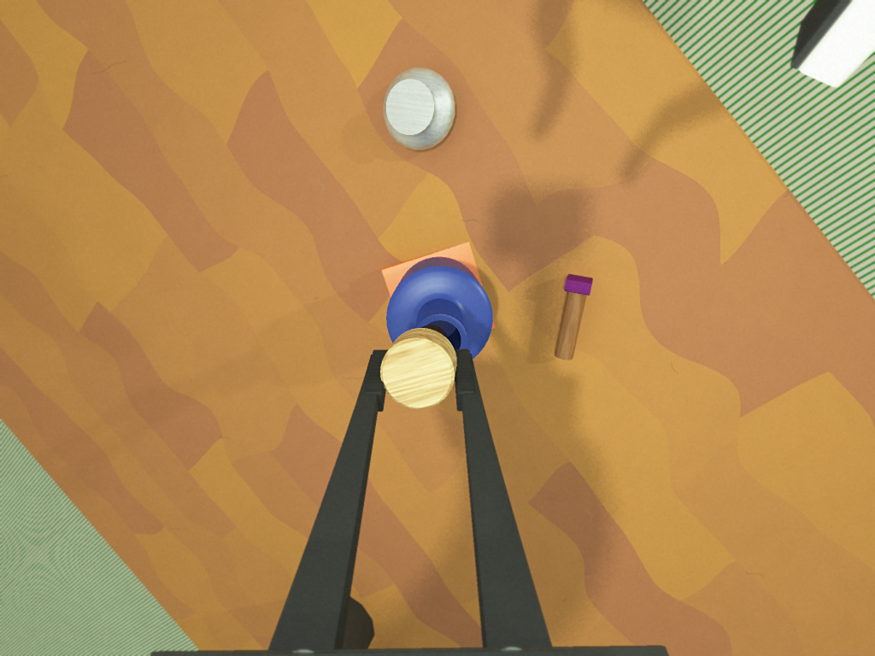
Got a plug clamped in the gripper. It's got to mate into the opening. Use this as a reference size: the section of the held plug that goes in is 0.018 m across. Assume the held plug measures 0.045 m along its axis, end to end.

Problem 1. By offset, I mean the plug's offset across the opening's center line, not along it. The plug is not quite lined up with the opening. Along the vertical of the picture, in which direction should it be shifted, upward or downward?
Downward
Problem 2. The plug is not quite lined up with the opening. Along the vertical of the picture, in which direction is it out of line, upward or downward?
Upward
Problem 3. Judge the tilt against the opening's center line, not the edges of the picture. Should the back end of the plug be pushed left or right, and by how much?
Right, 6°
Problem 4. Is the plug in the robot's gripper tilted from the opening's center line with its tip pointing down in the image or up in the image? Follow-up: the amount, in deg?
1° up
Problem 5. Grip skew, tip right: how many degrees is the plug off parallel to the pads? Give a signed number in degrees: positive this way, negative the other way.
+6
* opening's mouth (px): (440, 341)
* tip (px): (431, 340)
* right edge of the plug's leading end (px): (448, 341)
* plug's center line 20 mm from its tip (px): (425, 354)
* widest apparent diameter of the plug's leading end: 34 px
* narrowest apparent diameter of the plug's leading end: 32 px
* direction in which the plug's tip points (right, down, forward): [0.10, -0.23, 0.97]
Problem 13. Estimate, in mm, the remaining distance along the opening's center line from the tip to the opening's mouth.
Can't tell exactly from nearly end-on: roughly 5 to 28 mm. A look from the side would help.
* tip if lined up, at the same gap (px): (440, 346)
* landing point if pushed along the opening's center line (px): (431, 335)
